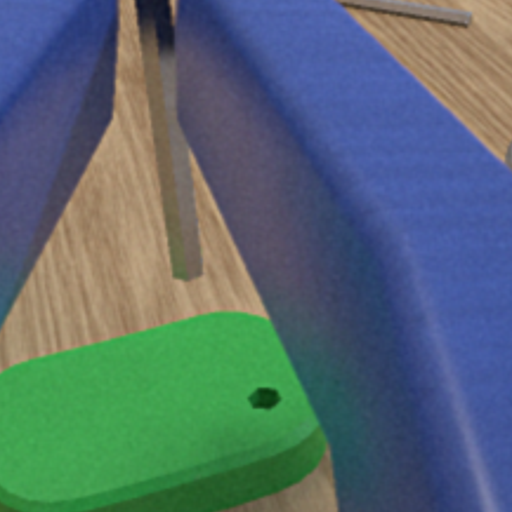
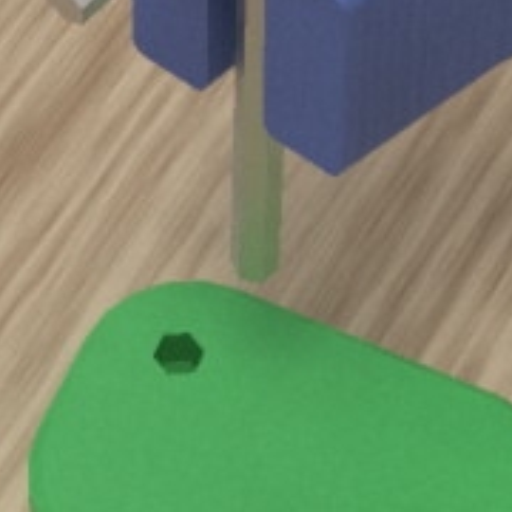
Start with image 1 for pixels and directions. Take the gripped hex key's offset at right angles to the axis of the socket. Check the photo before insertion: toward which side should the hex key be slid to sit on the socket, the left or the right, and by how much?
The right, 8.5 mm
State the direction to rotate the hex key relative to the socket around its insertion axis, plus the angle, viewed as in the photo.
counterclockwise, 17°
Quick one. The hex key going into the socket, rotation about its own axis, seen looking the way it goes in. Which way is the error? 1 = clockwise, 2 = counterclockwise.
1
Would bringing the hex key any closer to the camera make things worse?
Yes
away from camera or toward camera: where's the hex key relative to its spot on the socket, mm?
toward camera, 0.7 mm
